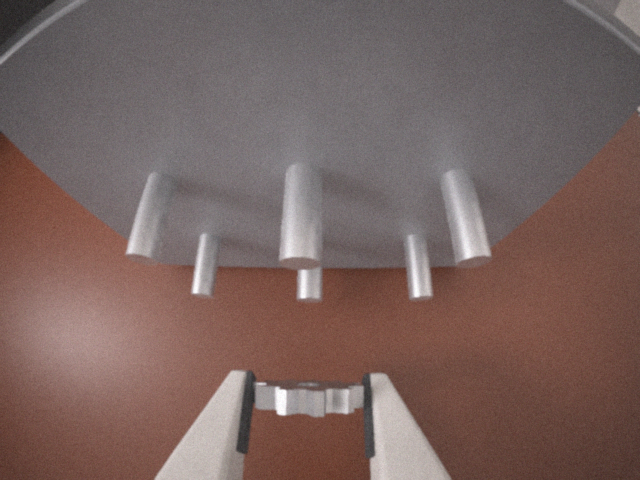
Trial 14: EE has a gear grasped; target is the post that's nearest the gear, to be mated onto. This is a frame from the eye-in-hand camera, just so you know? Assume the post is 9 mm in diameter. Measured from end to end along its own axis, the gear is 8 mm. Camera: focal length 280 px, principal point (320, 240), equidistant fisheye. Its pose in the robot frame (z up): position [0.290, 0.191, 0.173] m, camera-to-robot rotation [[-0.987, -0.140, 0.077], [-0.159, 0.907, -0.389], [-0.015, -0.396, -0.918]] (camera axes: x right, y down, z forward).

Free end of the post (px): (309, 300)
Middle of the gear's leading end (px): (308, 384)
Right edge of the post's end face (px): (322, 300)
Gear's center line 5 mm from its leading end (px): (308, 398)
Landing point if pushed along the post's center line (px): (309, 302)
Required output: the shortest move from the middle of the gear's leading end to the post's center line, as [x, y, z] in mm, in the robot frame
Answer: [-0.1, 0.0, 3.6]
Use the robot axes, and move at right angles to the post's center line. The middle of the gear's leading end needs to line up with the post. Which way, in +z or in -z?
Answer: +z
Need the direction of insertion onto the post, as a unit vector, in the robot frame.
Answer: [0.15, -0.99, 0.00]
